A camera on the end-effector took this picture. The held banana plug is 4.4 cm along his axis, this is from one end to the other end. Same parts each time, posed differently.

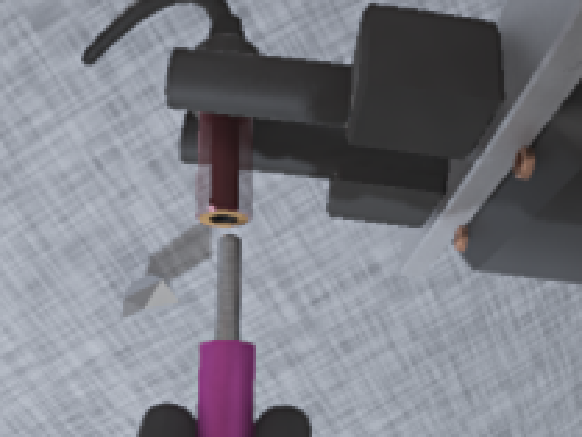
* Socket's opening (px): (223, 219)
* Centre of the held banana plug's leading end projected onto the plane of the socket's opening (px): (230, 222)
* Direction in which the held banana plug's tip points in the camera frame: [0.04, -0.92, 0.38]

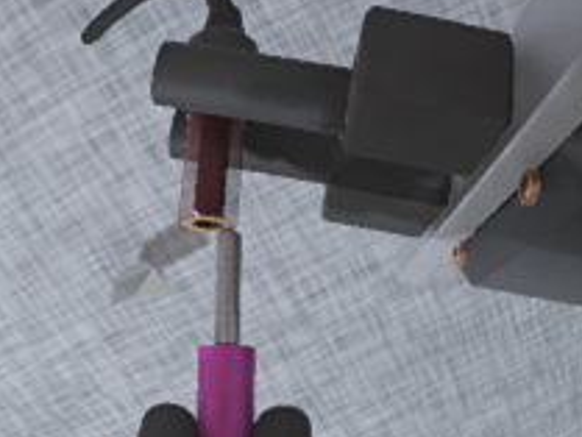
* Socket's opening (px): (207, 224)
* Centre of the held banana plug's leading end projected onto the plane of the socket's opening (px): (229, 230)
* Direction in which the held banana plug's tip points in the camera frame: [0.03, -0.96, 0.26]

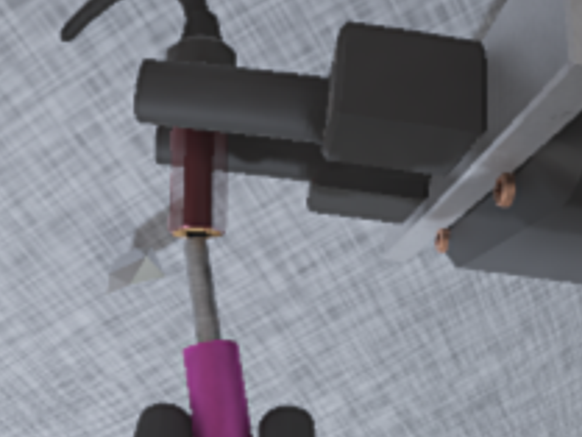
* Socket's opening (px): (197, 233)
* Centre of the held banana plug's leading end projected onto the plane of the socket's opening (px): (194, 235)
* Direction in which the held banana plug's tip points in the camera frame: [-0.13, -0.92, 0.37]

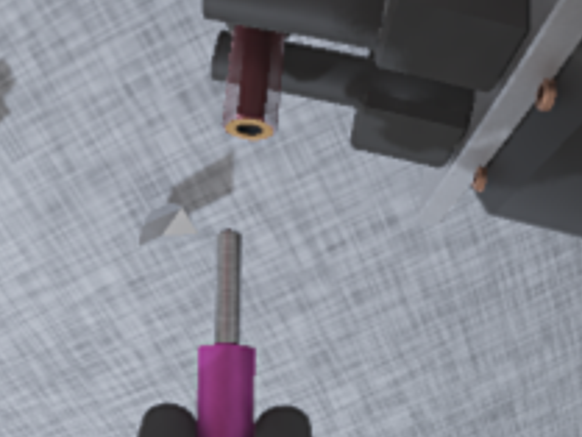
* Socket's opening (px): (249, 129)
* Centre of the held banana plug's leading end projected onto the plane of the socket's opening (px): (240, 128)
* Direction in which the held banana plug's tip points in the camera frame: [0.03, -0.96, 0.26]

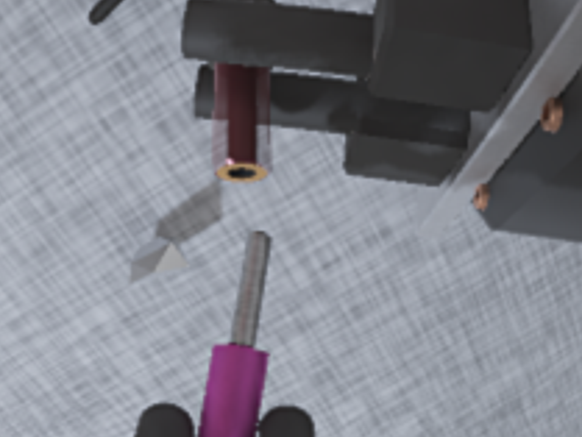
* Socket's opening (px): (241, 173)
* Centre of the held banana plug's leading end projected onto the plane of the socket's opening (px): (260, 178)
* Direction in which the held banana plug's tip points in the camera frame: [0.18, -0.96, 0.23]

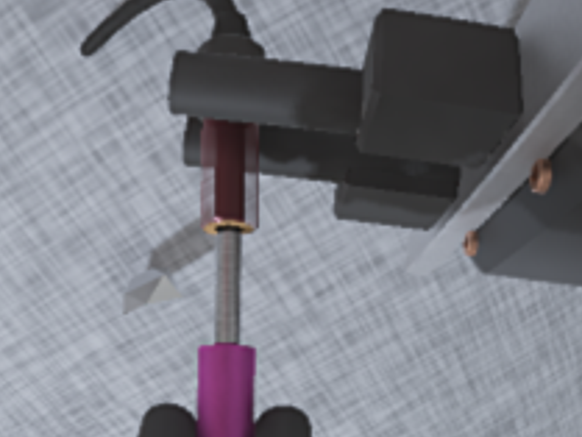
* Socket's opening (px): (229, 228)
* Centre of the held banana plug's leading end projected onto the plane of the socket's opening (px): (229, 228)
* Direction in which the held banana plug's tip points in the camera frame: [0.03, -0.96, 0.26]

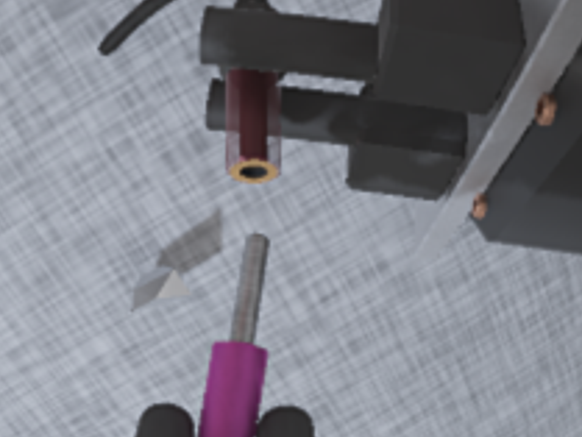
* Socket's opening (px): (253, 172)
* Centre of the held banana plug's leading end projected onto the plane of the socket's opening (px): (258, 176)
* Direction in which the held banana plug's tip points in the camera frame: [0.17, -0.93, 0.32]

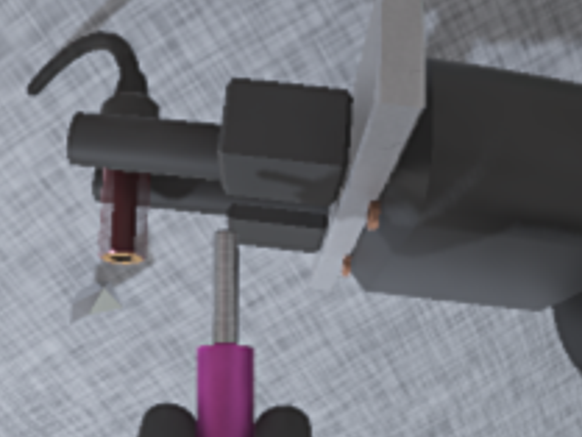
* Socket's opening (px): (122, 258)
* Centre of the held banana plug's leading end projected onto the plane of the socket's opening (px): (225, 224)
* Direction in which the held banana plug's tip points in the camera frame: [0.01, -0.96, 0.26]
